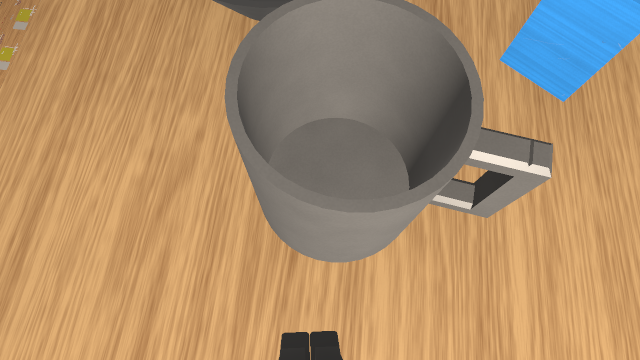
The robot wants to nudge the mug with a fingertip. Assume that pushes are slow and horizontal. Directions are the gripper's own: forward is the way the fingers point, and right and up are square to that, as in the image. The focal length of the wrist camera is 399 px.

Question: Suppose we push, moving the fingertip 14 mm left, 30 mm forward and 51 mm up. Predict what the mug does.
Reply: It slides, and turns clockwise by about 25° (seen from above).

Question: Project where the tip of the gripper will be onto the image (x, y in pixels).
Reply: [265, 168]

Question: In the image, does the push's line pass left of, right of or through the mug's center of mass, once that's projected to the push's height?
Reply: Left of it
